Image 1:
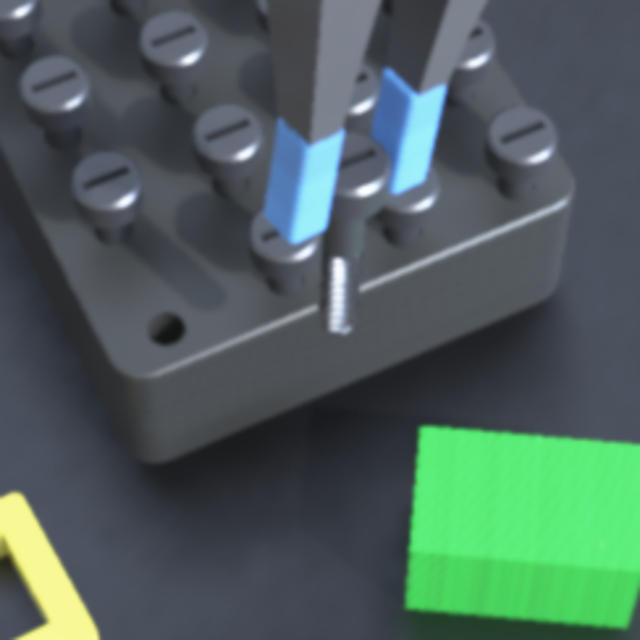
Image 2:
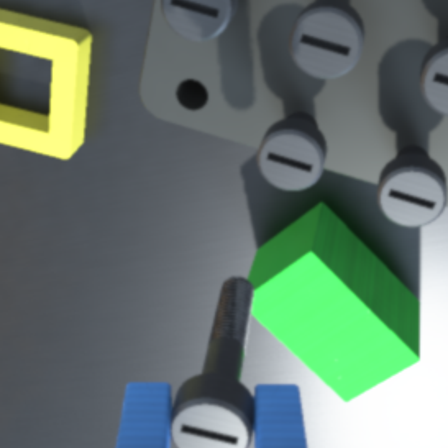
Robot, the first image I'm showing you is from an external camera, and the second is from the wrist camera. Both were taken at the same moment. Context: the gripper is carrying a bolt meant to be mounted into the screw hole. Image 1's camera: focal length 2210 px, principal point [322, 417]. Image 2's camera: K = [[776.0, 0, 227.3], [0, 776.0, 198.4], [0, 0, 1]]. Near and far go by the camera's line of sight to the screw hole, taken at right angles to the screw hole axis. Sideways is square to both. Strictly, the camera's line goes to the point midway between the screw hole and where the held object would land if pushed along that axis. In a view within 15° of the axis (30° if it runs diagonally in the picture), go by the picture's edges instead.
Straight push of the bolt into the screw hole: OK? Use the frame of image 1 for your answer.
No. Swing the bolt's tail end 3° to the left and 5° toward the viewer, pivoting on its tip. Shift the bolt 35.0 mm to the left and 18.1 mm away from the viewer. Then guide it straight in.
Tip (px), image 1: [336, 318]
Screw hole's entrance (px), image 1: [166, 329]
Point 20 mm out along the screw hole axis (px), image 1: [160, 278]
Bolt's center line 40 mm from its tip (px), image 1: [347, 187]
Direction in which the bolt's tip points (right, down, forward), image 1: [-0.04, 0.56, 0.83]
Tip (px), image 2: [238, 289]
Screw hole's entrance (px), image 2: [192, 94]
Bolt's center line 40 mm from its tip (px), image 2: [215, 406]
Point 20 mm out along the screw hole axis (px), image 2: [169, 126]
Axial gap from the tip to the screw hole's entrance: 30.5 mm
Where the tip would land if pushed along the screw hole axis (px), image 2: [261, 223]
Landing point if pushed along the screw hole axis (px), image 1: [335, 394]
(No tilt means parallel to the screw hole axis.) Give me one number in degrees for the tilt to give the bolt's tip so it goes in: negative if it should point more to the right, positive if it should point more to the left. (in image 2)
-4°
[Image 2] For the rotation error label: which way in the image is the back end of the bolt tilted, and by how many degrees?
Right, 4°
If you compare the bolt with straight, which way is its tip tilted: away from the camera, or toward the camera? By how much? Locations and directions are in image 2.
Away from the camera, 5 degrees
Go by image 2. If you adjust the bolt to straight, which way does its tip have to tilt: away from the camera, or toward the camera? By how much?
Toward the camera, 5 degrees
